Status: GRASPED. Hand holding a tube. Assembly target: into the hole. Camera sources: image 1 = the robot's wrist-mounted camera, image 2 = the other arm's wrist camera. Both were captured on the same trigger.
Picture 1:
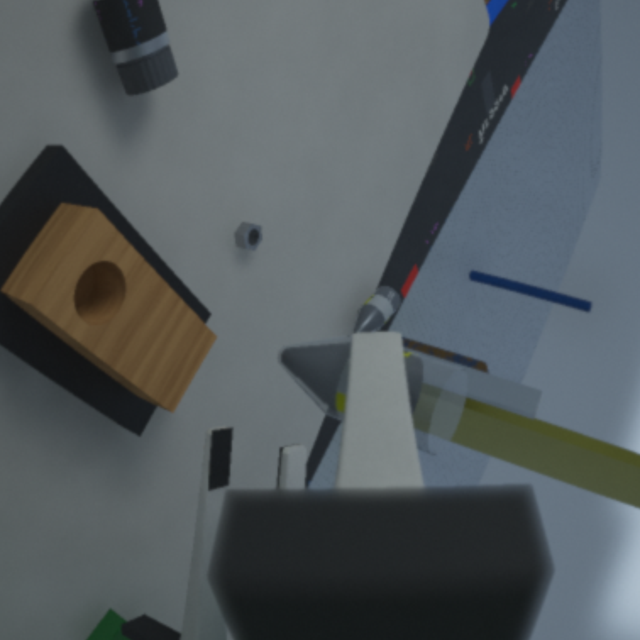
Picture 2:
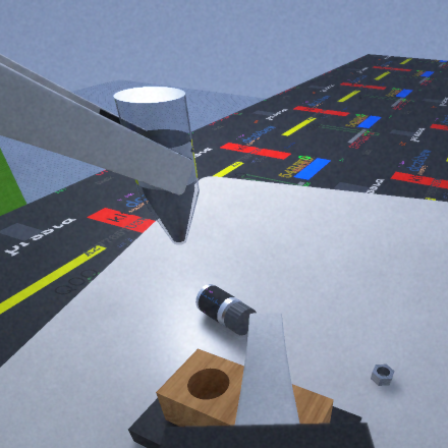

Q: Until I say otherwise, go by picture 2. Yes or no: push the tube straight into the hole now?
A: Yes. It's lined up and straight, so push it straight in.
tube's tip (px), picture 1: x=283, y=355
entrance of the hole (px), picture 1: x=100, y=293
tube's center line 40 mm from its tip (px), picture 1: x=426, y=404
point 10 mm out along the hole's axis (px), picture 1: x=117, y=299
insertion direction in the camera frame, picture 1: [-0.88, -0.30, 0.37]
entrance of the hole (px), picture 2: x=208, y=383
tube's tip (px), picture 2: x=179, y=241
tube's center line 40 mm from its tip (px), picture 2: x=154, y=116
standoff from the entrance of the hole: 79.6 mm
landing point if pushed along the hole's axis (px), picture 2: x=208, y=382
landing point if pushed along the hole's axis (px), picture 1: x=100, y=292
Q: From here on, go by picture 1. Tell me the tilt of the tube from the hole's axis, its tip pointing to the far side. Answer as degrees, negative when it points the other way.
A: 0
